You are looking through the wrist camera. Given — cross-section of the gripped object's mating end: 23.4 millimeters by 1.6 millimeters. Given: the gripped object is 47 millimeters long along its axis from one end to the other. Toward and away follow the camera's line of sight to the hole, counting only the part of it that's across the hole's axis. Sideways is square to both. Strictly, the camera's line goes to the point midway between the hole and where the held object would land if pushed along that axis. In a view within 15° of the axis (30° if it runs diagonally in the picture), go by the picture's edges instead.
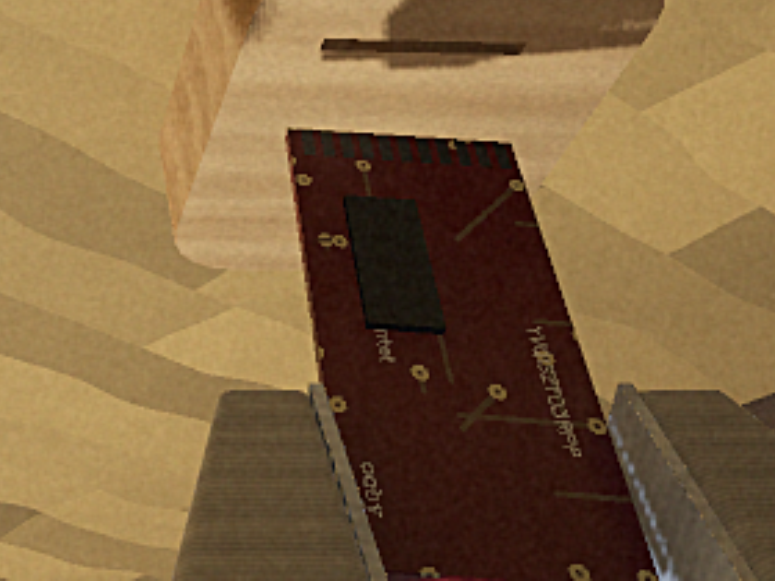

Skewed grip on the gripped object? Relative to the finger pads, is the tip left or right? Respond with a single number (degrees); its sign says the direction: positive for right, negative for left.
5

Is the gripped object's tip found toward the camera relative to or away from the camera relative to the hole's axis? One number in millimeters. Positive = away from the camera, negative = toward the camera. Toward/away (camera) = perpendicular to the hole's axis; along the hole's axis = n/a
-2.7

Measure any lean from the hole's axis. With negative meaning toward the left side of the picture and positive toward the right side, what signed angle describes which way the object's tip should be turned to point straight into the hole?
-3°

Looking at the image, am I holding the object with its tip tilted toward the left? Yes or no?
No

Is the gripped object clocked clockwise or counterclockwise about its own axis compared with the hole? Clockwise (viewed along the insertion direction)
Counterclockwise

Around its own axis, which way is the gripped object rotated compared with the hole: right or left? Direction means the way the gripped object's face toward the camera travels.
Left

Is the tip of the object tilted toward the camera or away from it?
away

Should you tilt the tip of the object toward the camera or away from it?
toward

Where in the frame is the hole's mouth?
(423, 46)

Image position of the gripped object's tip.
(396, 138)

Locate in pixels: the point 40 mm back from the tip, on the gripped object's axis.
(483, 502)

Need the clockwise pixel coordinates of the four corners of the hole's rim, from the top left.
(324, 38), (526, 43), (519, 54), (319, 50)

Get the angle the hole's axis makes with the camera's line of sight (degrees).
54°

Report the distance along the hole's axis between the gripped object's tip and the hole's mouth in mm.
12.4 mm

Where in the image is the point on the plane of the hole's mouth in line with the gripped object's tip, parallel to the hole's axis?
(366, 48)
